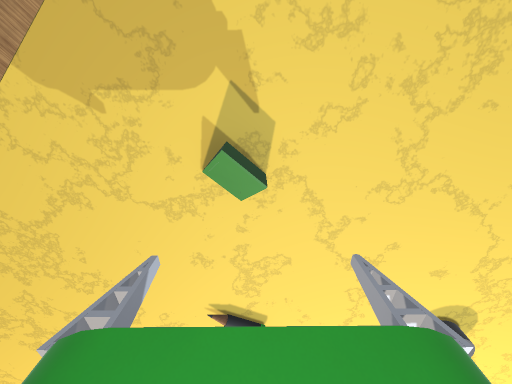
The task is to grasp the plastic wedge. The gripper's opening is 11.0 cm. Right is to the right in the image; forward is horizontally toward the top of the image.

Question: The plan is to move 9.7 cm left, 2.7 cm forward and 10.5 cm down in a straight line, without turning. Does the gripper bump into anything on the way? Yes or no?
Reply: Yes
